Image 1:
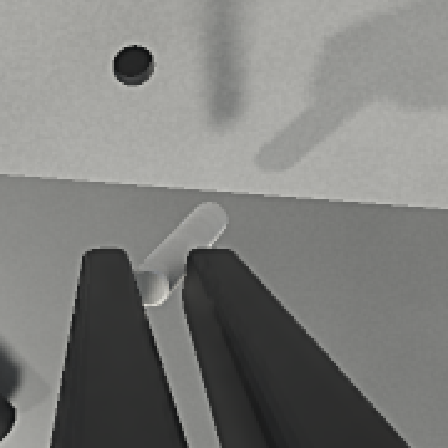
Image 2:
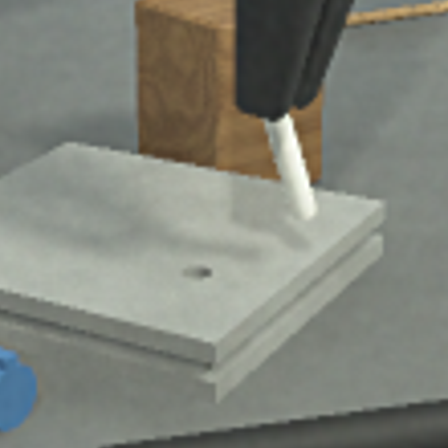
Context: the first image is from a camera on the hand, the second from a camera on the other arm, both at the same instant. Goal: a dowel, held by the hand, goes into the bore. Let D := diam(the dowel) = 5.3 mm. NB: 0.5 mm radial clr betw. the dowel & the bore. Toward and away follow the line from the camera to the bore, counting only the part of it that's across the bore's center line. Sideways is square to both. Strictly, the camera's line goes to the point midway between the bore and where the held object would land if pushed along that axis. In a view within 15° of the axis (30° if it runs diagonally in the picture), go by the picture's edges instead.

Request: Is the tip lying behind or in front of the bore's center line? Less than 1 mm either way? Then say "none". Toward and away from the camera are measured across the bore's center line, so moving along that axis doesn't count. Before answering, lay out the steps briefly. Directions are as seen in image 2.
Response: Image 2: tip at (304, 213), bore at (196, 272)
Image 1: tip at (210, 218), bore at (133, 65)
Let g be the gap along the axis, d the offset away from image 2's camera, and s the offset to the right in image 2
s ≈ 22.5 mm
In image 2 it looks 12.3 mm out along the axis: 0.91 g + 0.41 d - 0.02 s = 12.3
In image 1 it looks 5.3 mm across the axis (right is positive): 0.99 d + 0.11 s = 5.3
Solving: g = 12.7 mm, d = 2.9 mm
Answer: behind

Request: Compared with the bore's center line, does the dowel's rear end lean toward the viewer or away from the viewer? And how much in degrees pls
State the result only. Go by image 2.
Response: toward, 16 degrees

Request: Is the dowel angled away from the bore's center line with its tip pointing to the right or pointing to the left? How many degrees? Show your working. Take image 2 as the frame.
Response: Tip at (304, 213)
20 mm back along its center line: (282, 137)
If it were straight, that would be at (306, 122)
The difference has a component of 25.0 px to the left
At about 4.96 px/mm, that's 25.0 / 4.96 = 5.0 mm
Its rear end leans asin(5.0 / 20) = 14° that way, so its tip points to the right
Answer: right, 14 degrees
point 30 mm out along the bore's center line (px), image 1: (150, 132)
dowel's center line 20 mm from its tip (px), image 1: (178, 253)
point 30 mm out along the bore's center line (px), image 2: (195, 138)
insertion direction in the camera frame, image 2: [0.02, 0.93, 0.37]
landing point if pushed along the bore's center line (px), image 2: (303, 268)
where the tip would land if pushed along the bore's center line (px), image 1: (200, 187)

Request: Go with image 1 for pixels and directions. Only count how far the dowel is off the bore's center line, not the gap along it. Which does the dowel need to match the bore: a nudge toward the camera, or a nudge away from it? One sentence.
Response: It needs a nudge toward the camera.
